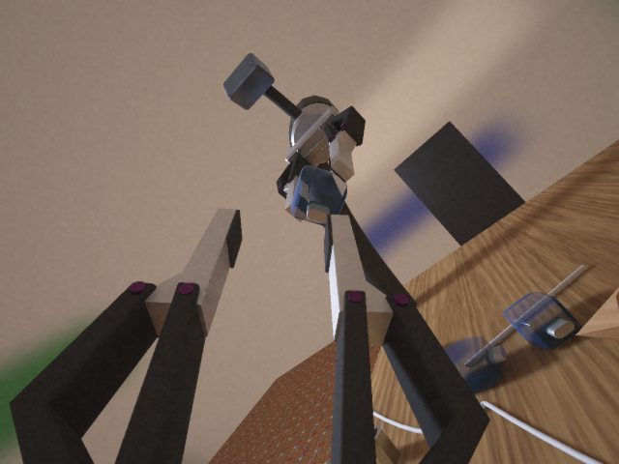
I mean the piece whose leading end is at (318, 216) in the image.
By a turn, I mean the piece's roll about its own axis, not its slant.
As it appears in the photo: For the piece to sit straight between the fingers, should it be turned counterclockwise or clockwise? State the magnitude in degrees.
clockwise, 26 degrees
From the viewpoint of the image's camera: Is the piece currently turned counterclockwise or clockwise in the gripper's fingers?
counterclockwise
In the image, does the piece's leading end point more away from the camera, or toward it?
toward
